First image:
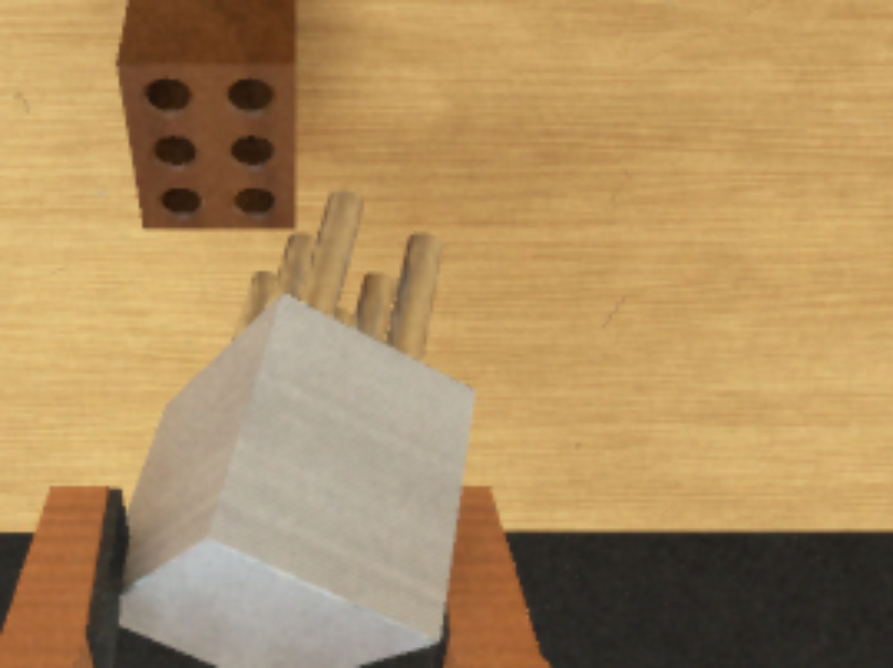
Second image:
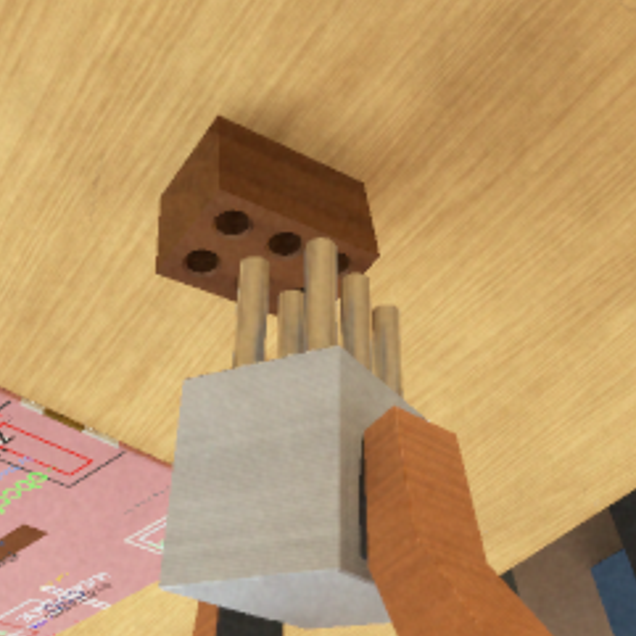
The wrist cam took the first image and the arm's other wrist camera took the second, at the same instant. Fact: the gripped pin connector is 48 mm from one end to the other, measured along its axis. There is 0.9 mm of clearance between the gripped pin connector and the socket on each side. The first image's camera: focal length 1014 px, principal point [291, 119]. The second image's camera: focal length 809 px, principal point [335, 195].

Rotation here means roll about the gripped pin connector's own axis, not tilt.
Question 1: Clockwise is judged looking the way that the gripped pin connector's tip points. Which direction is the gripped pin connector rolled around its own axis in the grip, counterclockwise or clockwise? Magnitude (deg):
clockwise, 26.5°
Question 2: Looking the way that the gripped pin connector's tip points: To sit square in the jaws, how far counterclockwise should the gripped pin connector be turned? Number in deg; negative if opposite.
26.5
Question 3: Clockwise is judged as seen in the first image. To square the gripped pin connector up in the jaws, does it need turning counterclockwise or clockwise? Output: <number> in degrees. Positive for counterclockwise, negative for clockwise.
26.5
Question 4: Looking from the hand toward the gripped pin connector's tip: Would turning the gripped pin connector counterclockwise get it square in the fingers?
yes
